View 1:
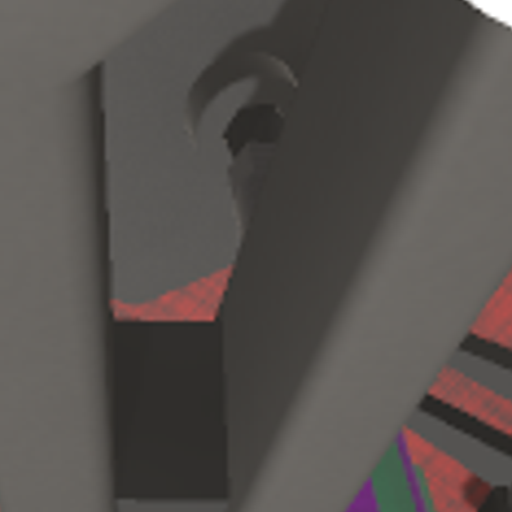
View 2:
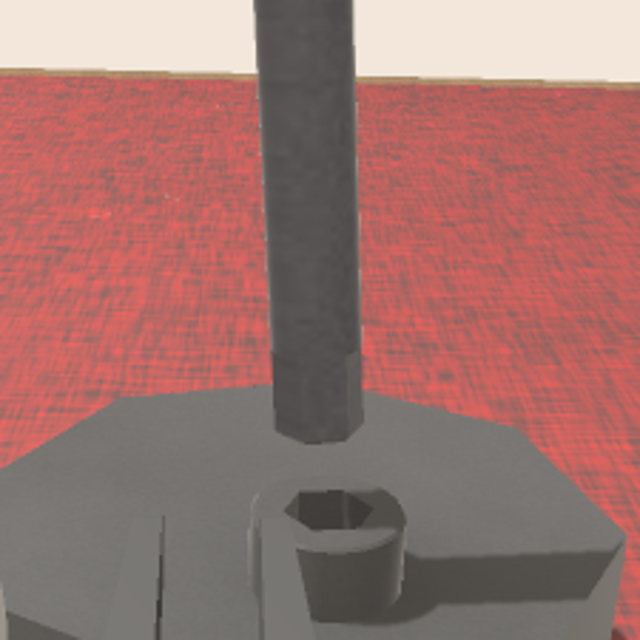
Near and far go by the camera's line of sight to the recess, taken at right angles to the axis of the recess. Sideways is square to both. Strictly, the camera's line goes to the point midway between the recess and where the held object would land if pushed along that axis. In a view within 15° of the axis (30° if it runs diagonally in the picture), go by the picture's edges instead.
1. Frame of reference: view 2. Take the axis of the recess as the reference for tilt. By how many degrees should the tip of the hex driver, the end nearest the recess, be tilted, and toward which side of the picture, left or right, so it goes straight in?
5° to the left
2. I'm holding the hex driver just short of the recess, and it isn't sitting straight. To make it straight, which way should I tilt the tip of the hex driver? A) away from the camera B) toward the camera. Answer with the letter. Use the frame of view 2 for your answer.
A
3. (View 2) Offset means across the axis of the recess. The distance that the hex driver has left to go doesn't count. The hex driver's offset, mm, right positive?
-1.5 mm
